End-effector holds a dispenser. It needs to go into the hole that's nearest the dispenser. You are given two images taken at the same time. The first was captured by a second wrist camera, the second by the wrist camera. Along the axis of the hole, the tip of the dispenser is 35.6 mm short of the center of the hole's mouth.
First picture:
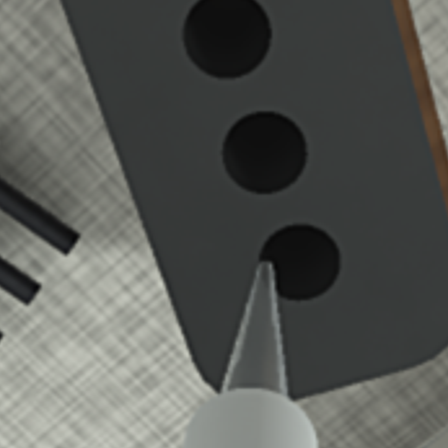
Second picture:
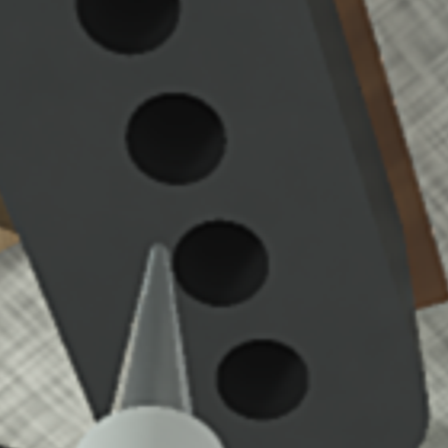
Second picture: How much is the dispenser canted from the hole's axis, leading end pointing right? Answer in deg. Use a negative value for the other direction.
-2
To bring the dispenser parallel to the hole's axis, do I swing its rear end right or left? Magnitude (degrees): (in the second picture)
2° left
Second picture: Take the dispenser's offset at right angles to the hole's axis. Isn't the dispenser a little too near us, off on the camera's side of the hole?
Yes
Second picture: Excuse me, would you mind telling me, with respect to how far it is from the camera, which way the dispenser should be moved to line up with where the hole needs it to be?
Farther from the camera
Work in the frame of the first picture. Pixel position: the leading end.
[265, 267]
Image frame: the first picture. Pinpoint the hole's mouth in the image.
[264, 153]
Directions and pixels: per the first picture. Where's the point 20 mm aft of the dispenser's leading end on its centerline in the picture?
[259, 343]
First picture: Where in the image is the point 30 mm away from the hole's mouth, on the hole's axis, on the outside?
[266, 232]
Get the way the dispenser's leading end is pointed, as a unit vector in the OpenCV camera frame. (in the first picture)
[0.07, -0.48, 0.87]
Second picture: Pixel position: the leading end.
[159, 252]
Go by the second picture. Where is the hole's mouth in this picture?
[176, 139]
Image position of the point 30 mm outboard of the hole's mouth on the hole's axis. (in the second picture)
[161, 247]
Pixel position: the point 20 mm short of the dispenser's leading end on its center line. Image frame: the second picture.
[155, 345]
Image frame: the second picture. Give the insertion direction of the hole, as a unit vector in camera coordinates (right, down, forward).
[-0.12, -0.44, 0.89]
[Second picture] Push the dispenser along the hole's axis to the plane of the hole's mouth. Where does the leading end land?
[177, 122]
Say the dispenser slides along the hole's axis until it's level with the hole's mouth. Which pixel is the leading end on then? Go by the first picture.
[263, 168]
